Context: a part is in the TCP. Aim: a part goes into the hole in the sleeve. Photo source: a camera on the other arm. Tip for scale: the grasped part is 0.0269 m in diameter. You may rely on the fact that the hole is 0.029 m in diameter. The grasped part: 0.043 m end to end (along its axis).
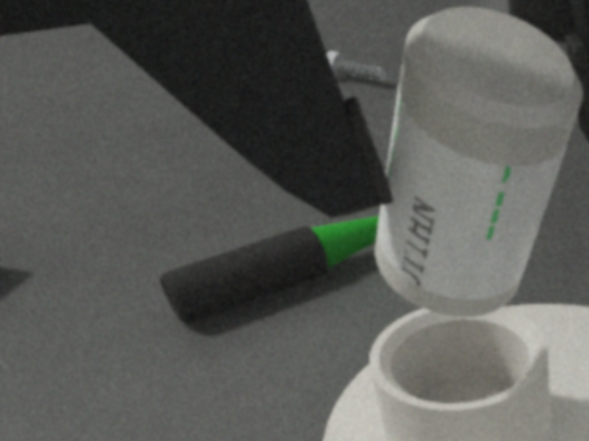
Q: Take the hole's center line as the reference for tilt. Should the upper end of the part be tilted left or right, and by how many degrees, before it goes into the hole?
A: Left, 16 degrees
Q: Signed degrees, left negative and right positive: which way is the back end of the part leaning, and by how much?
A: +16°
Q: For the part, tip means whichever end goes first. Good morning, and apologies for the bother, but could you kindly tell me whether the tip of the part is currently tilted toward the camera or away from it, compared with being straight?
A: Away
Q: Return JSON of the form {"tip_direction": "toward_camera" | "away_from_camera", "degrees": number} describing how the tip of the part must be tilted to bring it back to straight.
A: {"tip_direction": "toward_camera", "degrees": 14}
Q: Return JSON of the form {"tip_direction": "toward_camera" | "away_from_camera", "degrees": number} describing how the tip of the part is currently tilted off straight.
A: {"tip_direction": "away_from_camera", "degrees": 14}
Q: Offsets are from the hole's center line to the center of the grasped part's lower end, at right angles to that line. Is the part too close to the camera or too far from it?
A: Too close
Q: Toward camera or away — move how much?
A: 2 mm away from the camera.
